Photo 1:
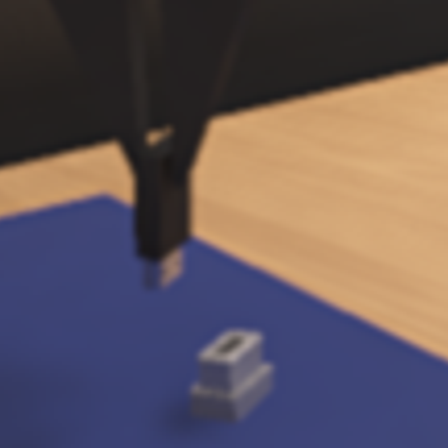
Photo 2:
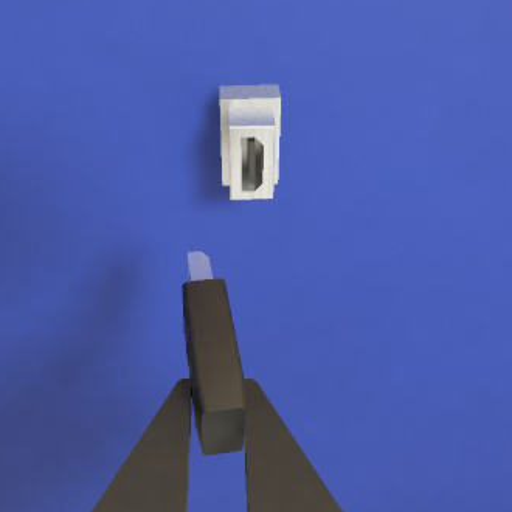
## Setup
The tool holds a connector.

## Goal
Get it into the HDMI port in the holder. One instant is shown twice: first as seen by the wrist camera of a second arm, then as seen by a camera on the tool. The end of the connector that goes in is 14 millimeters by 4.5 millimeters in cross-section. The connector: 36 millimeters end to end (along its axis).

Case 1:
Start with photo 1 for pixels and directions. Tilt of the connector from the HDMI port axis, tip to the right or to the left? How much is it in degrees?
Left, 3.6°

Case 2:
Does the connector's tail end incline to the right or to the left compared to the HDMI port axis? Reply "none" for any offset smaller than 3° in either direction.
Right

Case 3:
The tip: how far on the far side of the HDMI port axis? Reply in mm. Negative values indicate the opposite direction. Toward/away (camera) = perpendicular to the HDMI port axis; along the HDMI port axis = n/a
-5.1

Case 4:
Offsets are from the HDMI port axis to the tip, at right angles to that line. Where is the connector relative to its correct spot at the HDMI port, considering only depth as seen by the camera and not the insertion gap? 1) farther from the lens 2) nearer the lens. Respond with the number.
2

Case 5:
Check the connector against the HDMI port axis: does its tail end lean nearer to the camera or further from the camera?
Nearer
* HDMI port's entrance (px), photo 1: (230, 345)
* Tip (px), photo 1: (163, 279)
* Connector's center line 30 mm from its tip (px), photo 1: (162, 170)
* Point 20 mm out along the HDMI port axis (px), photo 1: (227, 276)
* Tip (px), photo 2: (198, 273)
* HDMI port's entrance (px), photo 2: (252, 165)
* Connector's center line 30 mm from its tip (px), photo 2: (218, 399)
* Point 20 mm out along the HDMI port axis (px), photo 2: (257, 216)
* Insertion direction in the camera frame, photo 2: [0.00, -0.59, 0.80]
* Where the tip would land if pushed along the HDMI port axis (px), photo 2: (200, 212)
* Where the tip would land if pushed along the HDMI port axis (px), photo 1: (169, 356)

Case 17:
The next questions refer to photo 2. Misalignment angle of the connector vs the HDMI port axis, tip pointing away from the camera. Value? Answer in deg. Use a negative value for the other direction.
-6.3
